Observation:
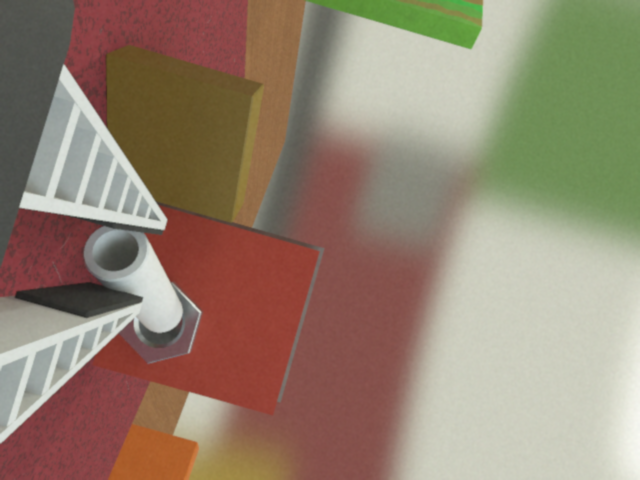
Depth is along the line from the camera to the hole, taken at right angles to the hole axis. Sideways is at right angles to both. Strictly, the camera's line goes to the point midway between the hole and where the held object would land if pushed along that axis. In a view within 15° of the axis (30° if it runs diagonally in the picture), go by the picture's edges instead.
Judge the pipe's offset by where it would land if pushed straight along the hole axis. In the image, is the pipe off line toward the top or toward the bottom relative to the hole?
Toward the top
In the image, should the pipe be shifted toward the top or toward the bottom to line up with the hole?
Toward the bottom
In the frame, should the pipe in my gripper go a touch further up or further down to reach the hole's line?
down
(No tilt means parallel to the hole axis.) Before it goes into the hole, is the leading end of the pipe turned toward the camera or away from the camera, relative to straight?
away
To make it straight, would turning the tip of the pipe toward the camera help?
Yes
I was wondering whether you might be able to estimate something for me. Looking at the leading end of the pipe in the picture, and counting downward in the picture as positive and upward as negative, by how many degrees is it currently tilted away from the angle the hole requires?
+14°
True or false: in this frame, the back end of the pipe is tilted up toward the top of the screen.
True
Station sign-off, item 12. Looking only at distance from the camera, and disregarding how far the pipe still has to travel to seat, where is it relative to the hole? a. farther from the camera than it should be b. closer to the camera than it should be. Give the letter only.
b
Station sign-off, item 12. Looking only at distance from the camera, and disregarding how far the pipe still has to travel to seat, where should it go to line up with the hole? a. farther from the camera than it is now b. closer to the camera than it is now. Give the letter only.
a
